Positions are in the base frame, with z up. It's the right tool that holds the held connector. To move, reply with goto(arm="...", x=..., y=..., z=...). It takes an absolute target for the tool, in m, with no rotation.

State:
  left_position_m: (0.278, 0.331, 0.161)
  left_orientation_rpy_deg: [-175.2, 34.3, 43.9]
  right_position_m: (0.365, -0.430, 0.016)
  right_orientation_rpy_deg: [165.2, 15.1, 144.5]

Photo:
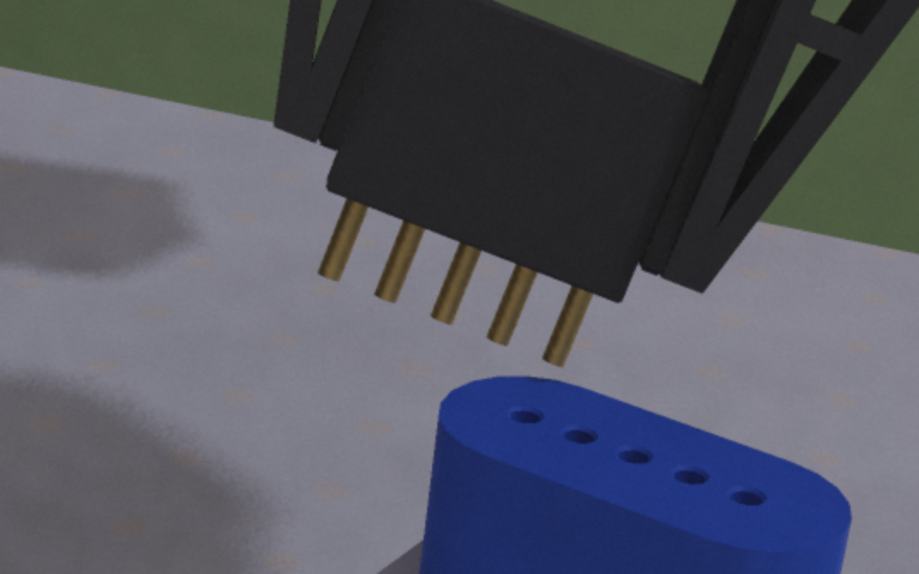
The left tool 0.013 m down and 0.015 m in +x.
goto(arm="left", x=0.293, y=0.331, z=0.148)
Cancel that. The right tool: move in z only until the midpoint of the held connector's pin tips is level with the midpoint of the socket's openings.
goto(arm="right", x=0.365, y=-0.430, z=0.012)
